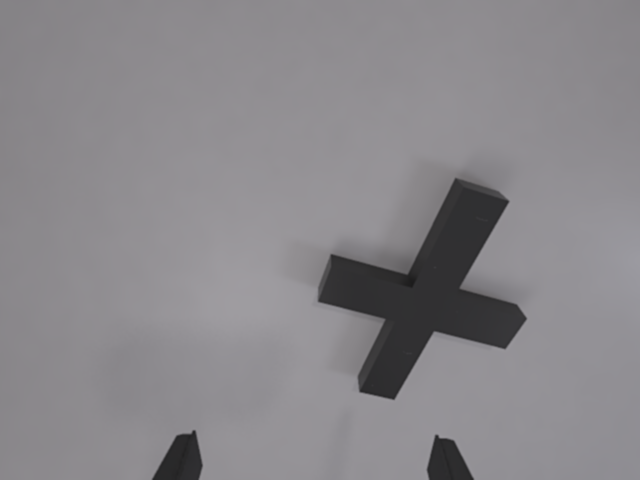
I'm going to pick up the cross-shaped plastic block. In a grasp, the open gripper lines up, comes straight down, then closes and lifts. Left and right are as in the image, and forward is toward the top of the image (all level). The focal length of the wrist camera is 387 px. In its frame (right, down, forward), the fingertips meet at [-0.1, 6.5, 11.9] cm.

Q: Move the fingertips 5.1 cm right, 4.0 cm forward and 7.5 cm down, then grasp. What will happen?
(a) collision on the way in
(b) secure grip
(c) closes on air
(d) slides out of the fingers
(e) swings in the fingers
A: b
